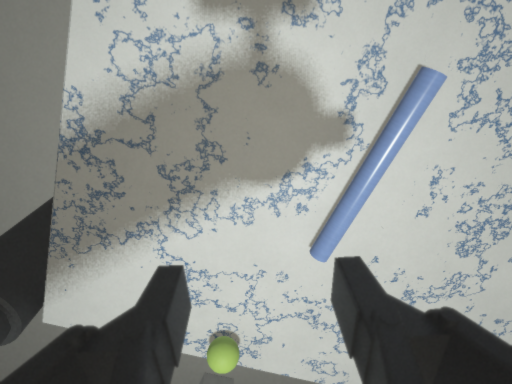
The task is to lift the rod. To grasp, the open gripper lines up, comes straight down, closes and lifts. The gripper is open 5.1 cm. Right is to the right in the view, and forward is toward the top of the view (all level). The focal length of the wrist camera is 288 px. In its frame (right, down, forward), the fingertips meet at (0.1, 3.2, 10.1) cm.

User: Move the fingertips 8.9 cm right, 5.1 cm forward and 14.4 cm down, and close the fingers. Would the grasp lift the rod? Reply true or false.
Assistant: false

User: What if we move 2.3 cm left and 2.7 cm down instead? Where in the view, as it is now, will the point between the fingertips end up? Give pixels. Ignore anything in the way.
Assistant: (204, 238)

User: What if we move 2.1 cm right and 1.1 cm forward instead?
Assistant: (321, 256)

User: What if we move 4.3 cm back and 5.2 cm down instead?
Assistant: (256, 274)
